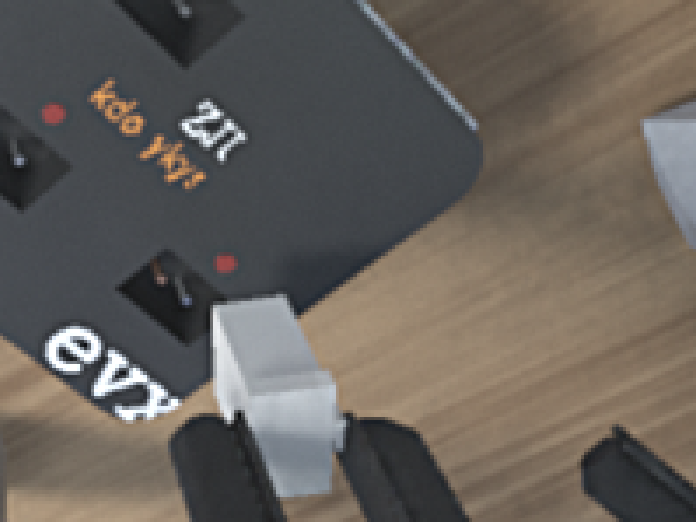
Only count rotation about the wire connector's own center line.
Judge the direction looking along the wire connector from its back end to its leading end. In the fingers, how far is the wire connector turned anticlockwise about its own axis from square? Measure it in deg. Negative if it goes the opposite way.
12

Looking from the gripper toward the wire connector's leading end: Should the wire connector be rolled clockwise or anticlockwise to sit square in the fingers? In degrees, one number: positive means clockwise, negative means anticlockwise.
12

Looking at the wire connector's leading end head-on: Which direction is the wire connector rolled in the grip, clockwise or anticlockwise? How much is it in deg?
12° clockwise
